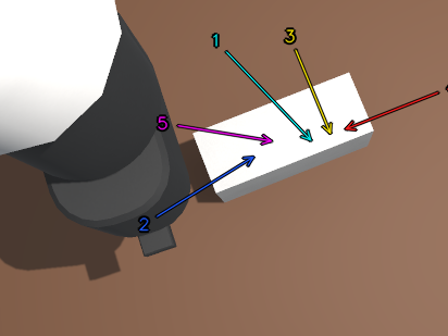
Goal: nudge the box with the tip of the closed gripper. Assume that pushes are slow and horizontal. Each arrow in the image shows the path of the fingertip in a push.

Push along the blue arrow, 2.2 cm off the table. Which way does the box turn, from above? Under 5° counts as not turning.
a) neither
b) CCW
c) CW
a

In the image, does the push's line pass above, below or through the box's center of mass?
Through it

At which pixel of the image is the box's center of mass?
(284, 140)
